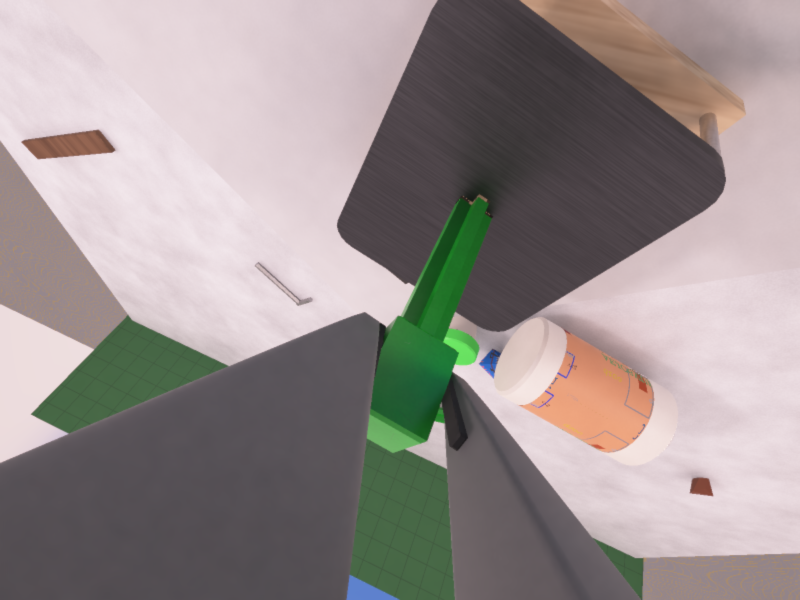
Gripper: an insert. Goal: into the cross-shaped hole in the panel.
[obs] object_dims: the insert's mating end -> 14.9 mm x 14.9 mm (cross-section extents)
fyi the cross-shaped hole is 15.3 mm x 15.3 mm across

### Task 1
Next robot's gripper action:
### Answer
It's lined up and straight, so push it straight in.
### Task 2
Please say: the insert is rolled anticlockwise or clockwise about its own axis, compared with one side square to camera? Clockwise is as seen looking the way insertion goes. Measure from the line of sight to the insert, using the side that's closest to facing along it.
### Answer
clockwise
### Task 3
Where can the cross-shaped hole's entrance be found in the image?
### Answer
[474, 210]
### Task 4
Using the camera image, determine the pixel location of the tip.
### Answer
[473, 211]
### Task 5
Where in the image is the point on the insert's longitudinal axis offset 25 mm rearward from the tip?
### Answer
[454, 254]
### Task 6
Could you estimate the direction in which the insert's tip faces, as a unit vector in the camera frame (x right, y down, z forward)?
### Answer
[0.37, -0.74, 0.56]
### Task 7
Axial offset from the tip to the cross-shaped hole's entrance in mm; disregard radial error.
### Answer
1.3 mm
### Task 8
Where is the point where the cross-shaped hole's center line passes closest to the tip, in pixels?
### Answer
[473, 212]
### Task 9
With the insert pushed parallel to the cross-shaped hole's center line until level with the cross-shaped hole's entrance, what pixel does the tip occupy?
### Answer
[474, 209]
